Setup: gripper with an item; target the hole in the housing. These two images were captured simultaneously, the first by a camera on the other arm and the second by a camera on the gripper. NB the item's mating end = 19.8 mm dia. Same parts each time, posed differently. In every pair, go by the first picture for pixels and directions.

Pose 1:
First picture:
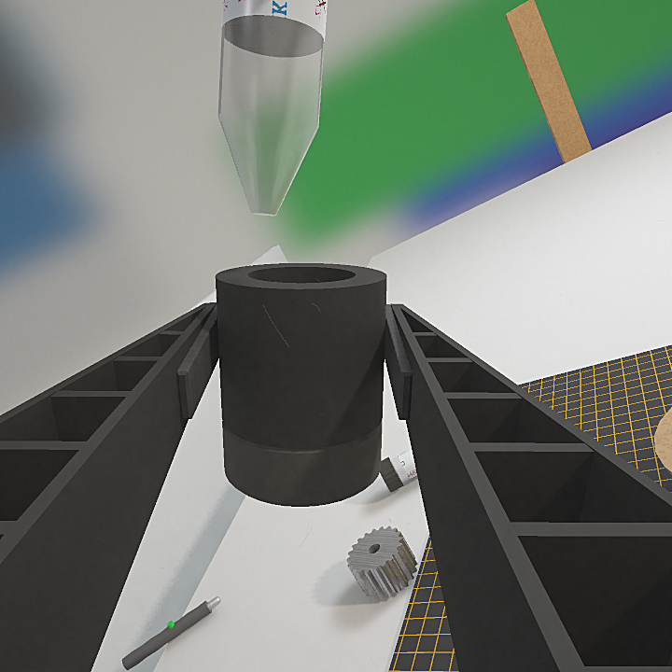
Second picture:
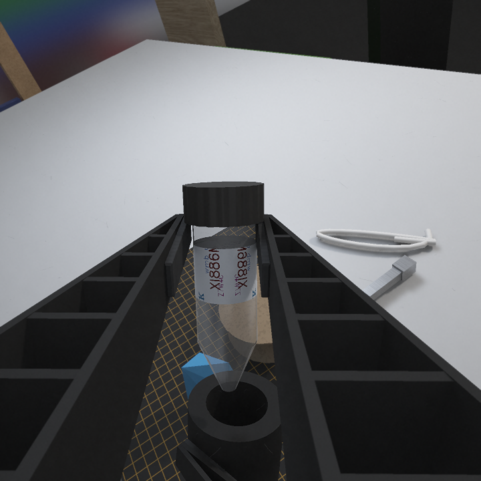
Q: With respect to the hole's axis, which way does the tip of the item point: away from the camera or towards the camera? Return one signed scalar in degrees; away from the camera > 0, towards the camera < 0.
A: -7

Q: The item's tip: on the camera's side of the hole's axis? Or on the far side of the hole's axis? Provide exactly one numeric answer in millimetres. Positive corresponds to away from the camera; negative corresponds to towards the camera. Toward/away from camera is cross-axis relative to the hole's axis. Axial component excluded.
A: -1.1

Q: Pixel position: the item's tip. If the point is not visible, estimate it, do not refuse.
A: (263, 214)

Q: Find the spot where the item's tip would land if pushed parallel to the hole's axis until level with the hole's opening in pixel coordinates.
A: (265, 275)

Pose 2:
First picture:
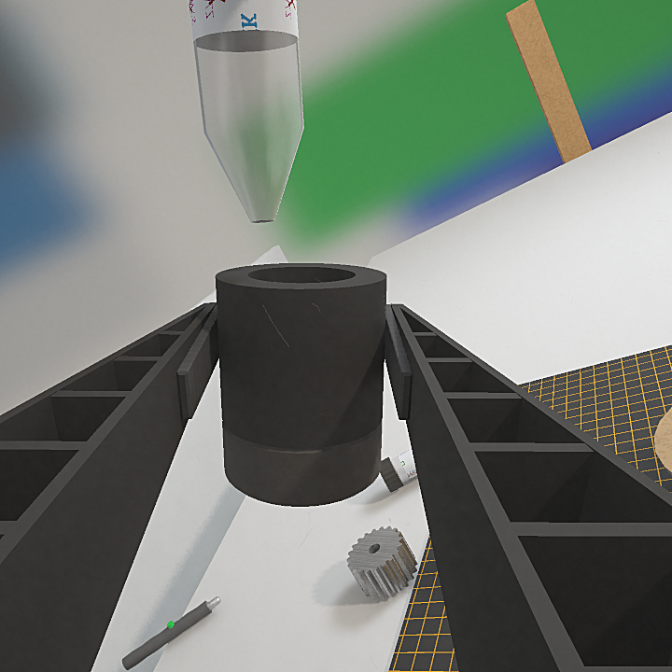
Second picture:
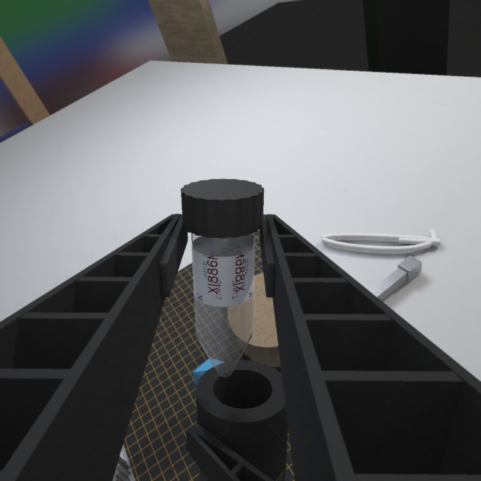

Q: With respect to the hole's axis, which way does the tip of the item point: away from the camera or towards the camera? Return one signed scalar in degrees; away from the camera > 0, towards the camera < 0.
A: 2

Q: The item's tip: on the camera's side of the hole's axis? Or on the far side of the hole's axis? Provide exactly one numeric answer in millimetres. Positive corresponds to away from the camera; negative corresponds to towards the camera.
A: 2.5

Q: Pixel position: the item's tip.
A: (262, 221)

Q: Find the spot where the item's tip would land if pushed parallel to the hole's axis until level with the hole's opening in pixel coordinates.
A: (264, 272)

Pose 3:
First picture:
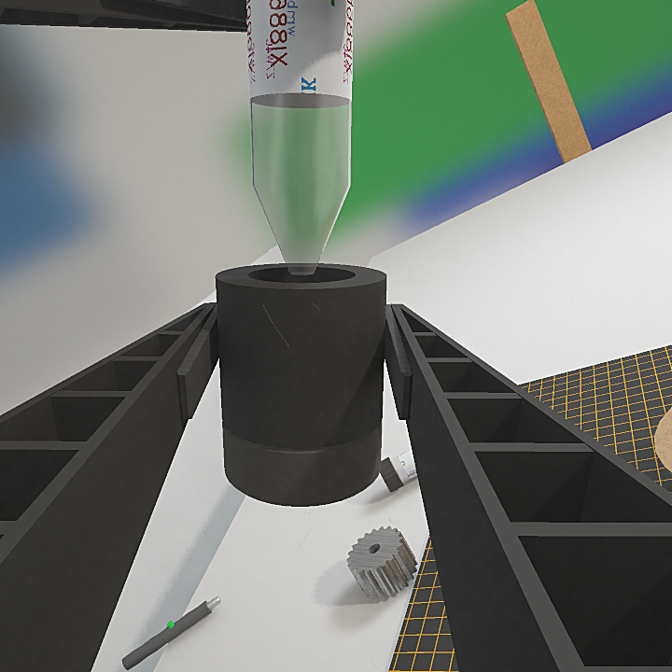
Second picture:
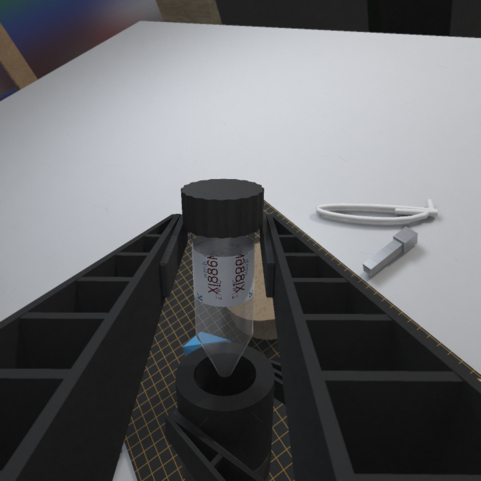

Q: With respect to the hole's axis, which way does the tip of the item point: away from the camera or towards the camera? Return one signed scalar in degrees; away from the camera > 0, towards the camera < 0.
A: 0

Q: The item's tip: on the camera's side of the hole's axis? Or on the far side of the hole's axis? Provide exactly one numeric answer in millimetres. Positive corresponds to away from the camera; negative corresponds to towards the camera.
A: 0.0

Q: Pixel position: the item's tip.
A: (301, 273)

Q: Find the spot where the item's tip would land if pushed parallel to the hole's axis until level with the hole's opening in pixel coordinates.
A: (301, 274)

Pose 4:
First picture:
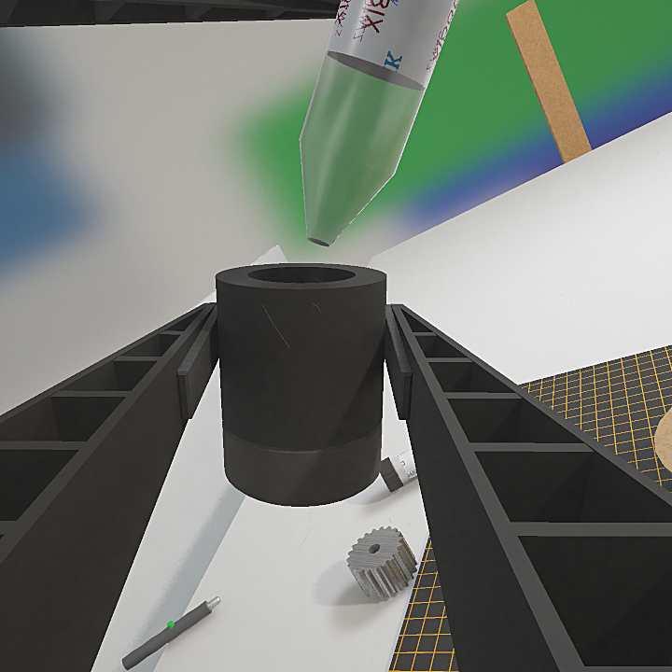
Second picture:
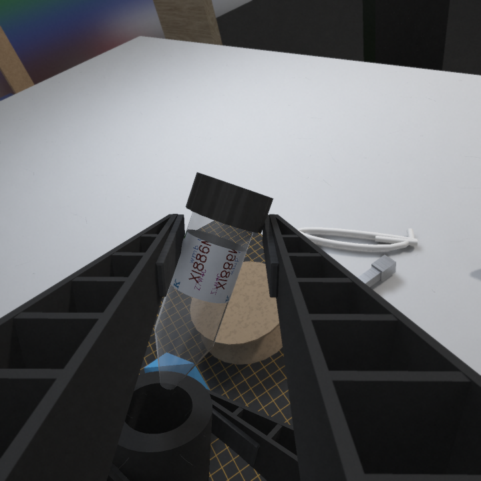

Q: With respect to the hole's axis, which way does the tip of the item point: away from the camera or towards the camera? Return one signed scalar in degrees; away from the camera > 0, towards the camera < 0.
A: 6

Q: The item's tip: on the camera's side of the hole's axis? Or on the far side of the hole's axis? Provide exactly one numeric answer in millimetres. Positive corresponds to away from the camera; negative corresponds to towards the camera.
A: -1.0

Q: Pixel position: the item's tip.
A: (318, 242)

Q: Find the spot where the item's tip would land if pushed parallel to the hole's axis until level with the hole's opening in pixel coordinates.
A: (318, 274)
